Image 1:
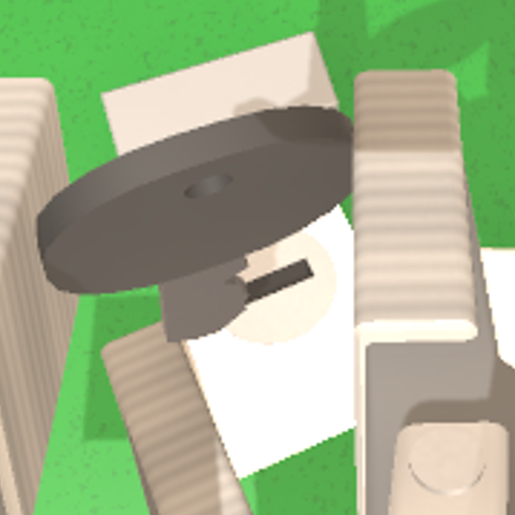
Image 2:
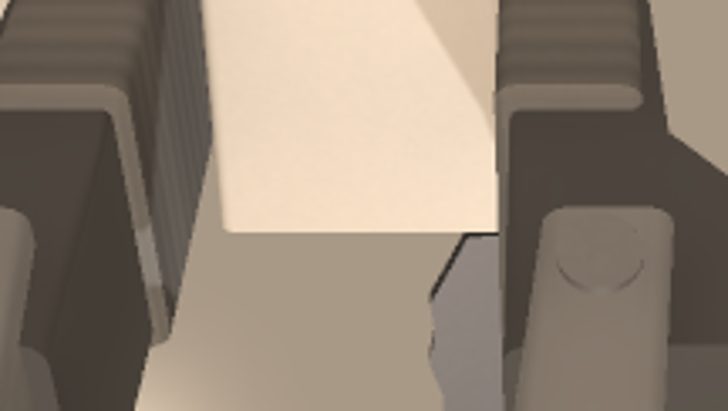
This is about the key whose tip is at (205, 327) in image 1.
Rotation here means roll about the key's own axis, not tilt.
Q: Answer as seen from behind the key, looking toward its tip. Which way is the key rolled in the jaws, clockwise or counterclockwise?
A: Counterclockwise
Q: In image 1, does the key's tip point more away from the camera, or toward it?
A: Away
